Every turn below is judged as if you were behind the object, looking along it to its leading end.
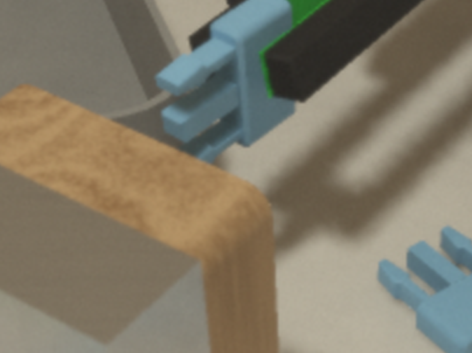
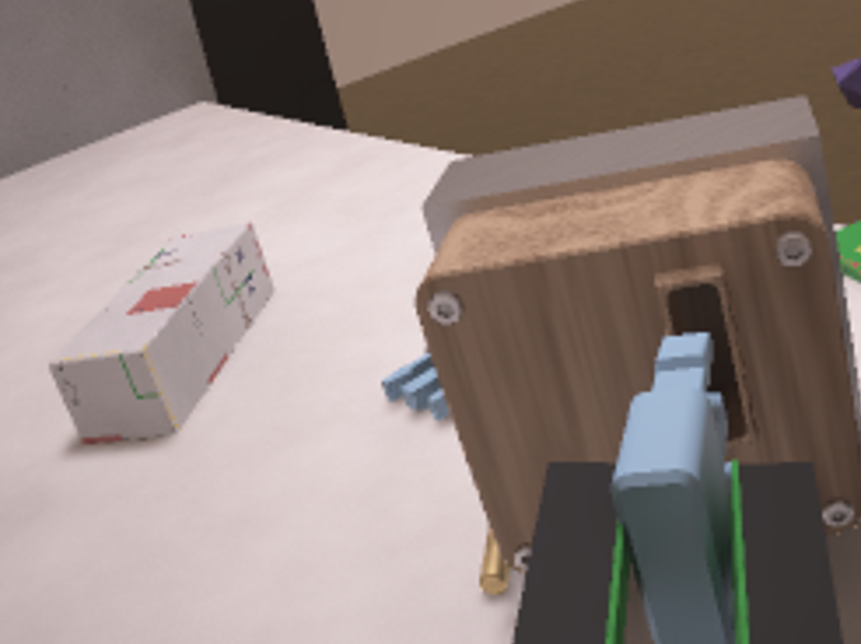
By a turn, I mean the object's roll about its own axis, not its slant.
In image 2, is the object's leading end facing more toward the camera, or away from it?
Away
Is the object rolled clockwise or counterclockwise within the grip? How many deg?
10° counterclockwise
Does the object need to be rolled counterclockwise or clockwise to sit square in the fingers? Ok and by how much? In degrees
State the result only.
10° clockwise
